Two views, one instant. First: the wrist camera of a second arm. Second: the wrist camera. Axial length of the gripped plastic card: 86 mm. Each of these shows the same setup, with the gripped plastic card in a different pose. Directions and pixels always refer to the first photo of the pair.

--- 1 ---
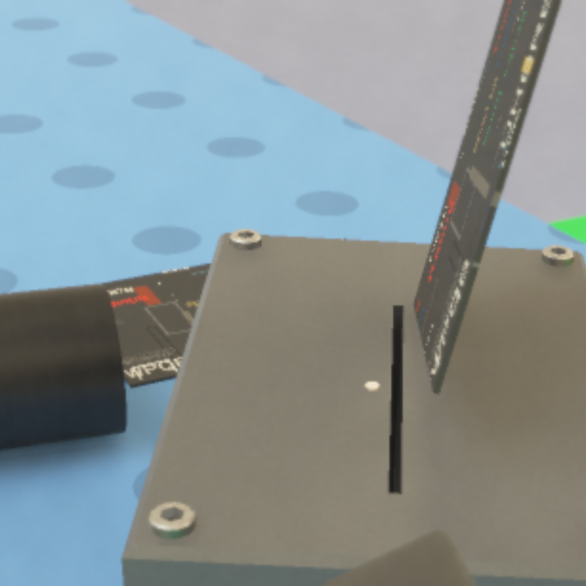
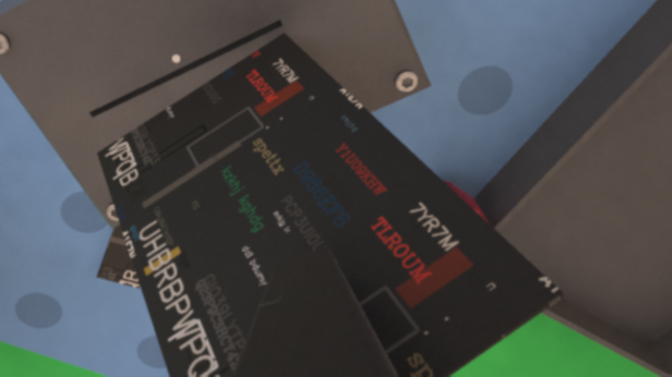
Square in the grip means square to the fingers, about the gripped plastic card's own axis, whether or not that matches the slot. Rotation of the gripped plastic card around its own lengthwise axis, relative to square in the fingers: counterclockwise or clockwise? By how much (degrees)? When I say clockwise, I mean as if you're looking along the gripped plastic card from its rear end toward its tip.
1.8 degrees counterclockwise
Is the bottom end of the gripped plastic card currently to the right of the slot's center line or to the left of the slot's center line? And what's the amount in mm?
3.6 mm right
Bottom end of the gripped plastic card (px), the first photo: [424, 343]
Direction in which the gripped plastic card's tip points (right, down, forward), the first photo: [-0.28, 0.91, 0.30]

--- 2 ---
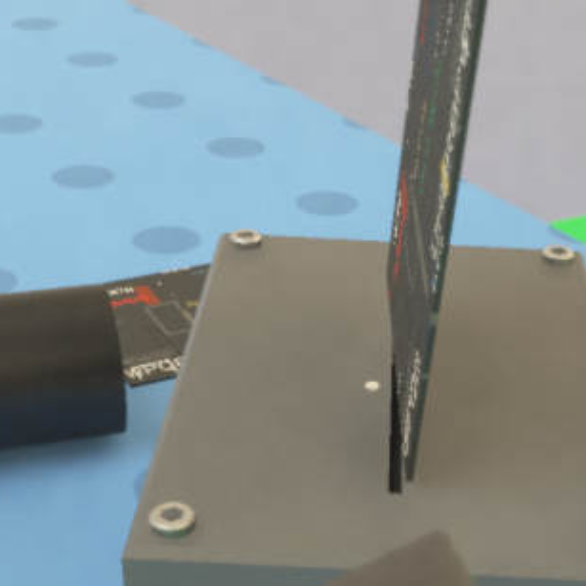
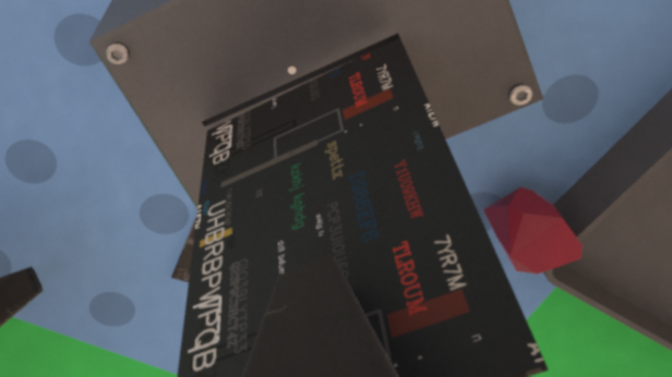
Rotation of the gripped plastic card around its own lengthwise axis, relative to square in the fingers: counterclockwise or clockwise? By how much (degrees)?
4.0 degrees counterclockwise
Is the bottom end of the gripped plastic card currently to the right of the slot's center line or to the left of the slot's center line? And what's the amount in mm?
0.1 mm left
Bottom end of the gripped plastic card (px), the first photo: [397, 367]
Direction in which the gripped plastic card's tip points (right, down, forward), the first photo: [-0.11, 0.78, 0.61]

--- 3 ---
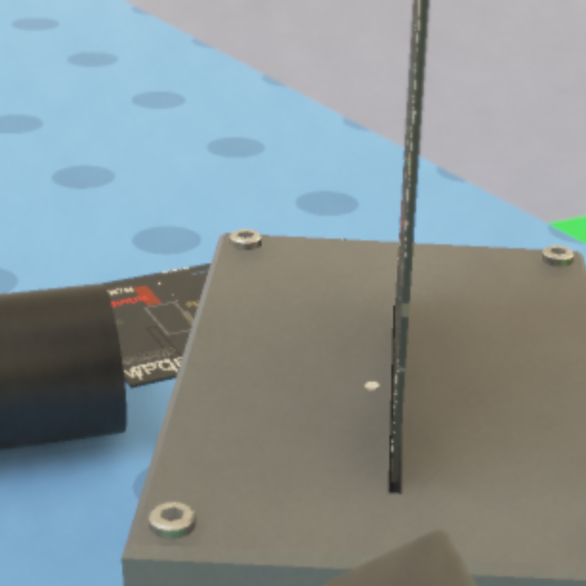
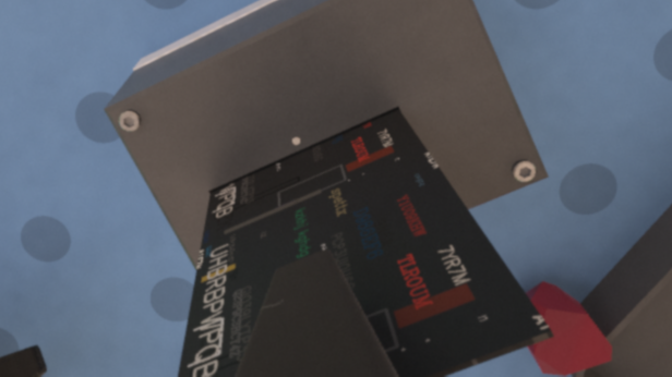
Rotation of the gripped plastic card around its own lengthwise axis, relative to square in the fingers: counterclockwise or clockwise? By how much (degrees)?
0.0 degrees
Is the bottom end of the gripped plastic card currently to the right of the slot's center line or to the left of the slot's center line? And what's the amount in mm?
0.1 mm left
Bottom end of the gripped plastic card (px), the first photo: [396, 380]
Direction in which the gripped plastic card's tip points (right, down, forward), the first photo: [-0.05, 0.83, 0.55]

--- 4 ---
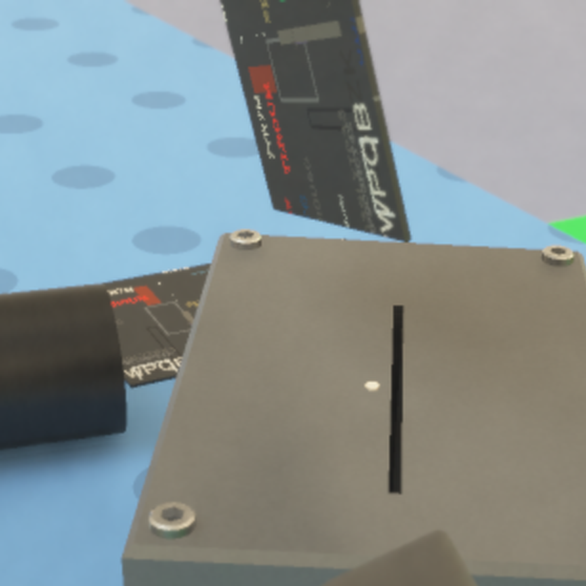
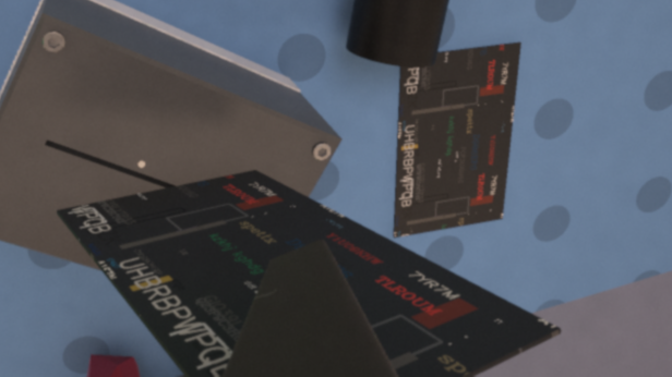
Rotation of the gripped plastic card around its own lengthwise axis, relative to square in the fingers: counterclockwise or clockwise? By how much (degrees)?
30.0 degrees clockwise
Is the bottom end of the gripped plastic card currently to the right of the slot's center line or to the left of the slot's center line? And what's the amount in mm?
10.2 mm left
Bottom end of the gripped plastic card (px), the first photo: [333, 223]
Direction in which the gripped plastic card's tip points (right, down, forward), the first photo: [0.22, 0.91, 0.34]
